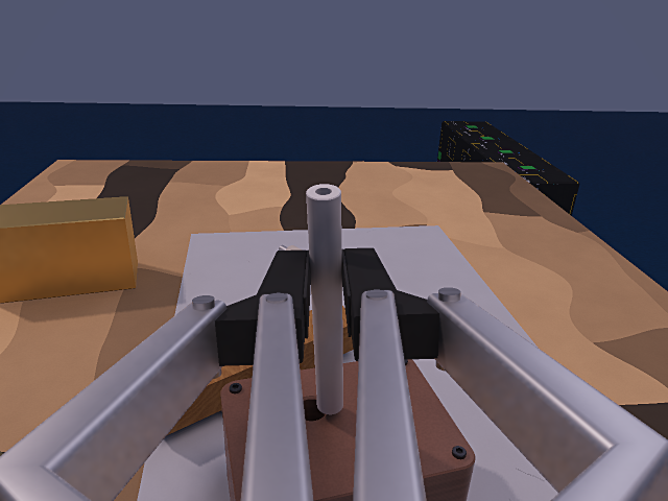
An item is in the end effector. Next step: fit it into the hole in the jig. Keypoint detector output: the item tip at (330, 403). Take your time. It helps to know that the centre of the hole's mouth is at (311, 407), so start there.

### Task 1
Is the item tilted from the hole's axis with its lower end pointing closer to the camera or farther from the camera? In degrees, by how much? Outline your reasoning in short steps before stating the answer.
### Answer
Lower end at (330, 403)
50 mm back along its center line: (326, 288)
If it were straight, that would be at (335, 278)
The difference has a component of 9.6 px closer to the camera
At about 1.68 px/mm, that's 9.6 / 1.68 = 5.7 mm
Its top leans asin(5.7 / 50) = 7° that way, so its lower end points farther from the camera
Answer: 7 deg farther

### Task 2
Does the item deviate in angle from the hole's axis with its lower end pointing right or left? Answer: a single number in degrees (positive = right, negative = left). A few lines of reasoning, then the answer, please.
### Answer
Lower end at (330, 403)
50 mm back along its center line: (326, 288)
If it were straight, that would be at (335, 278)
The difference has a component of 8.6 px left
At about 3.34 px/mm, that's 8.6 / 3.34 = 2.6 mm
Its top leans asin(2.6 / 50) = 3° that way, so its lower end points right
Answer: 3

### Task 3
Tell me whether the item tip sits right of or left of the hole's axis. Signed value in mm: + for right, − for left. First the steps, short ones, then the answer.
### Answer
Lower end at (330, 403), hole at (311, 407)
Gap along the axis ≈ 3.9 mm
Pushed straight in, it lands at (329, 412)
Its miss has a component of 18.7 px right
Scale that way ≈ 2.85 px/mm
Offset = 18.7 / 2.85 = 6.6 mm
Answer: 6.6

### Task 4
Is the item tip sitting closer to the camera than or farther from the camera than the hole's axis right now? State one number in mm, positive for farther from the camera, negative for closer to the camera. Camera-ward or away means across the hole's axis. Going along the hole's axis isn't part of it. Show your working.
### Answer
Lower end at (330, 403), hole at (311, 407)
Gap along the axis ≈ 3.9 mm
Pushed straight in, it lands at (329, 412)
Its miss has a component of 4.0 px closer to the camera
Scale that way ≈ 2.05 px/mm
Offset = 4.0 / 2.05 = 2.0 mm
Answer: -2.0

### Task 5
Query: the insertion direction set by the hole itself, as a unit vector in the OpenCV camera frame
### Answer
[-0.03, 0.89, 0.45]

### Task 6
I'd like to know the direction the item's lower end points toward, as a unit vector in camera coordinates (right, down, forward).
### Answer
[0.02, 0.84, 0.55]
